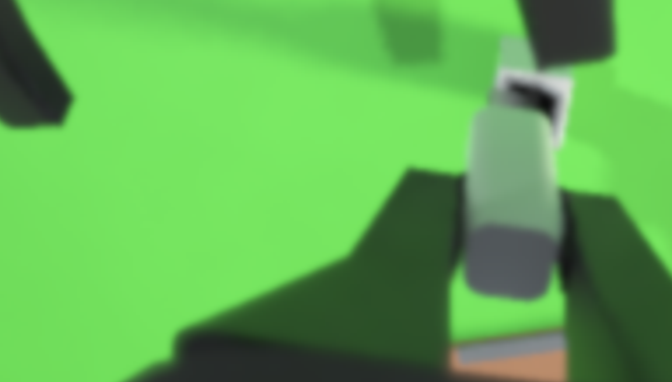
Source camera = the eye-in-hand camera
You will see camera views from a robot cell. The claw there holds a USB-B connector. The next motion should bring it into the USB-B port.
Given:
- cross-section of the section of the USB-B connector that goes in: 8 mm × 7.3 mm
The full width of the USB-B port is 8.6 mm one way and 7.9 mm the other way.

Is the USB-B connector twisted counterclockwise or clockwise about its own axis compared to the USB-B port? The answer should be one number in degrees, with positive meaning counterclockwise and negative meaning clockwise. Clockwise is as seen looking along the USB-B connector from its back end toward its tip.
0

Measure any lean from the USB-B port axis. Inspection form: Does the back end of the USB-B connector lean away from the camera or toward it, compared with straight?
The back end leans 2° toward the camera.

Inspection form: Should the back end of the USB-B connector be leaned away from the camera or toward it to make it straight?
The back end should be leaned 2° away from the camera.

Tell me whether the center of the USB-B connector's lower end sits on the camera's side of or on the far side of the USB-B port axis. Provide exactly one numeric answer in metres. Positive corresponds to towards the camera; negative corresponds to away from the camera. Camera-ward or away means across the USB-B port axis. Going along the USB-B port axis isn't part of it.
-0.001

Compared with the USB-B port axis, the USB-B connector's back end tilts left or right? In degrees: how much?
right, 2 deg

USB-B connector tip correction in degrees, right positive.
2

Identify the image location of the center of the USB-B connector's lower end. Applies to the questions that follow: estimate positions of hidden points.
(507, 114)

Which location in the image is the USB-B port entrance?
(530, 110)

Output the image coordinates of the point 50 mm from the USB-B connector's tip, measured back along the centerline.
(510, 259)

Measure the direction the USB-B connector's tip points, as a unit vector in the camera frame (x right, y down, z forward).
[0.00, -0.23, 0.97]

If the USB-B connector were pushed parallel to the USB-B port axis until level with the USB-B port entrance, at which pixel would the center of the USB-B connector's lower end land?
(507, 113)
